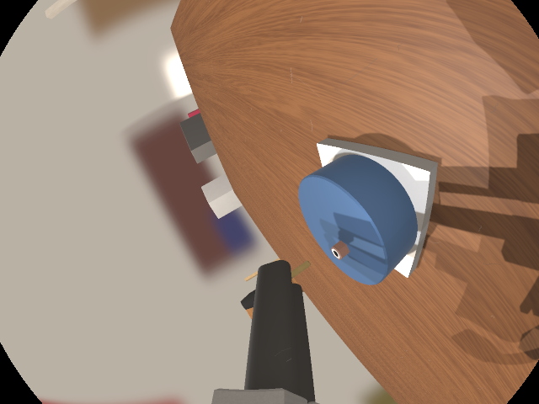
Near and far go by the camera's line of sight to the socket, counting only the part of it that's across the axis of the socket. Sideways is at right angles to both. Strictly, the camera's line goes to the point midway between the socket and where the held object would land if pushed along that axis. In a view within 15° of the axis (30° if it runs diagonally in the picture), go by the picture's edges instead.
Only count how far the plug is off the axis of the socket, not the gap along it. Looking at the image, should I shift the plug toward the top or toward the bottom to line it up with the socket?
Shift it toward the bottom of the image.
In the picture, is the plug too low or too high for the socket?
It's too high in the picture.
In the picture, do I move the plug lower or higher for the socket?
Move it lower in the picture.
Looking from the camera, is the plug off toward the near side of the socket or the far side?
Far side
